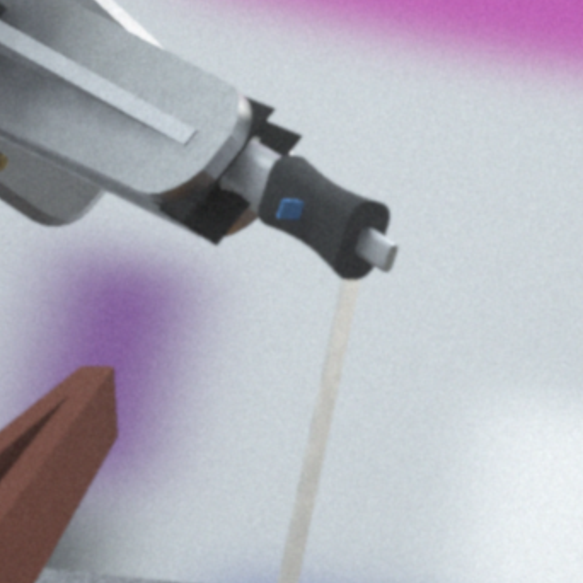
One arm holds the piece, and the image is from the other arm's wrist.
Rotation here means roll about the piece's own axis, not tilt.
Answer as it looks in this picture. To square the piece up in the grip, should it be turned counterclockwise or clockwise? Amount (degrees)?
clockwise, 28.9 deg

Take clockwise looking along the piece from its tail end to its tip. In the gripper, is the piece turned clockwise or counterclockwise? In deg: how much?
clockwise, 28.9 deg
